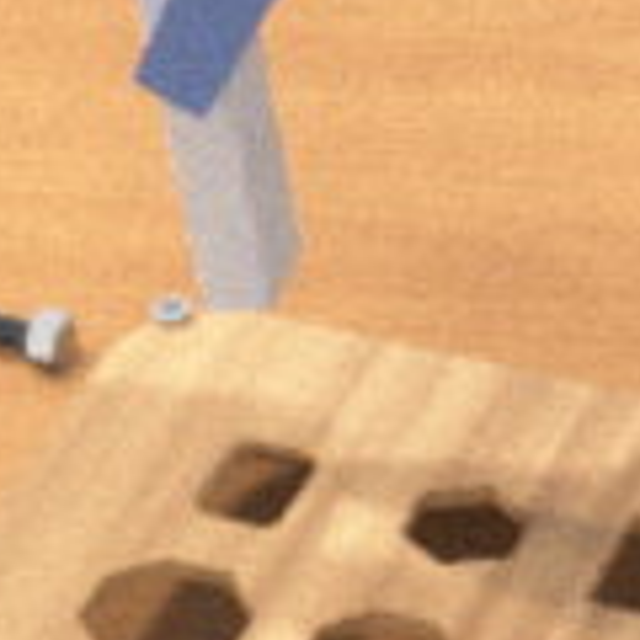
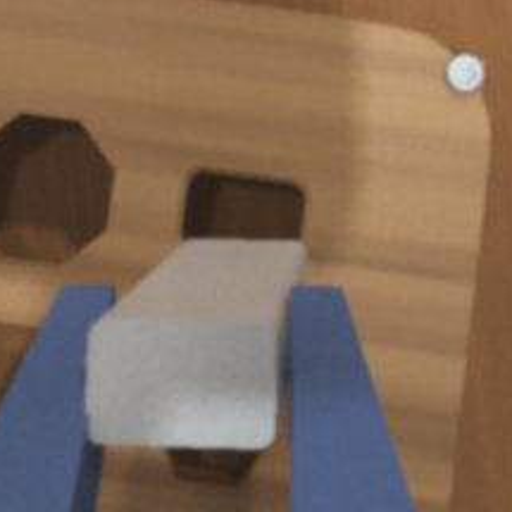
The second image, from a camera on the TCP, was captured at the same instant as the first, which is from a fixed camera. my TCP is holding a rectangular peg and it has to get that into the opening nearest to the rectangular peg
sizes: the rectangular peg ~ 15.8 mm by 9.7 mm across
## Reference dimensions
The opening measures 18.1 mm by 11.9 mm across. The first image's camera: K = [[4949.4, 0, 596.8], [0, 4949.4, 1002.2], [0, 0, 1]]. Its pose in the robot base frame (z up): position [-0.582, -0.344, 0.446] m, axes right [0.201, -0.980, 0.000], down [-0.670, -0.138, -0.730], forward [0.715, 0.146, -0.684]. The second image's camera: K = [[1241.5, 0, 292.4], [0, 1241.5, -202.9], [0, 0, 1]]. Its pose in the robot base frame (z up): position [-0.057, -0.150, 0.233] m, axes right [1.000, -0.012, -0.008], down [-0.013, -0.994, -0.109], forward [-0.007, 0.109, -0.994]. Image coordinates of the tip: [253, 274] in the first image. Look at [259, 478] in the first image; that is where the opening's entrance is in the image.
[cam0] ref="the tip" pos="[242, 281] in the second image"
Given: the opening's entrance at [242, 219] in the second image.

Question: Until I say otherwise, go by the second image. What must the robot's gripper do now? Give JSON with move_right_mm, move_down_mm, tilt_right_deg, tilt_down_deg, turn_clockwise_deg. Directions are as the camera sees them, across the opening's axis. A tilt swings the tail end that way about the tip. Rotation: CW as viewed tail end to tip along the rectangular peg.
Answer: {"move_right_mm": -1.5, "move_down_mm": -0.3, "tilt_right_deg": 3, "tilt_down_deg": 6, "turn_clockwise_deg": 7}
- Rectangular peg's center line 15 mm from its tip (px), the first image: [234, 180]
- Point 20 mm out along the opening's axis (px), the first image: [252, 357]
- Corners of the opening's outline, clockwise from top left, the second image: [188, 170], [307, 187], [297, 268], [177, 251]
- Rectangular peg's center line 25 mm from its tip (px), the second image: [219, 319]
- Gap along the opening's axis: 3.21 cm
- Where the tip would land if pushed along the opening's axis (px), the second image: [253, 221]
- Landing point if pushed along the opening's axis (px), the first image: [264, 472]

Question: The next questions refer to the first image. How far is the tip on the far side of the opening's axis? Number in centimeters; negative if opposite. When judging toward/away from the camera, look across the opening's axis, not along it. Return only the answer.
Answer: 0.14

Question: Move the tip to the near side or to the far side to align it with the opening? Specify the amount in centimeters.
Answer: 0.14 cm to the near side
